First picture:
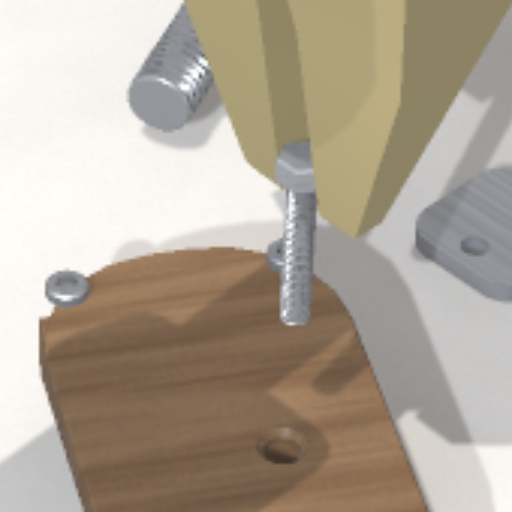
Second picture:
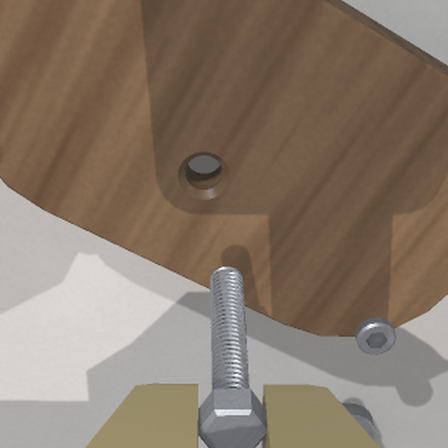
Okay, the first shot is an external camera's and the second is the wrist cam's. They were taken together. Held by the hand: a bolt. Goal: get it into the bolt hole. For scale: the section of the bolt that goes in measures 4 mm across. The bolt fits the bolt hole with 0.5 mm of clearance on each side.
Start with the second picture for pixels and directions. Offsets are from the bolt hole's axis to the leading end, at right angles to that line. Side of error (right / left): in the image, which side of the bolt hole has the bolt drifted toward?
Right

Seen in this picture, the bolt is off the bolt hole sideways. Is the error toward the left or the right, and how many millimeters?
Toward the right, 2.7 mm

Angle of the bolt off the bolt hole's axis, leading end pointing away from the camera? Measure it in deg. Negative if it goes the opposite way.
-3.1

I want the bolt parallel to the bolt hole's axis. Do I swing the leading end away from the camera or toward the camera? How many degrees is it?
Away, 3.1°

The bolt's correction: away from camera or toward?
Toward the camera.

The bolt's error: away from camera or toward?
Away from the camera.
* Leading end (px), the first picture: x=294, y=316
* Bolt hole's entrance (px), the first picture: x=282, y=445
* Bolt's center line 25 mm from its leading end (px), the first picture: x=303, y=162
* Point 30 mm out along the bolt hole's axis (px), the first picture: x=285, y=272
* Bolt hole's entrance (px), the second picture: x=203, y=176
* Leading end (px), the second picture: x=226, y=279
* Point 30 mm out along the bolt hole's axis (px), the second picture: x=202, y=305
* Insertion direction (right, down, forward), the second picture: [0.00, -0.63, 0.78]
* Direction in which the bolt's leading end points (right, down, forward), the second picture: [-0.01, -0.67, 0.74]
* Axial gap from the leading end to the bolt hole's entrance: 17.9 mm
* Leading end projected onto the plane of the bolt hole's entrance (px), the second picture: x=224, y=206
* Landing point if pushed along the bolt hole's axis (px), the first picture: x=292, y=418

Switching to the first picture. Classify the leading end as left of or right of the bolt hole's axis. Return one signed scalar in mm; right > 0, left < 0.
+1.2

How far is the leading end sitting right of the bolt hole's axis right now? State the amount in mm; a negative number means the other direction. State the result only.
+1.2
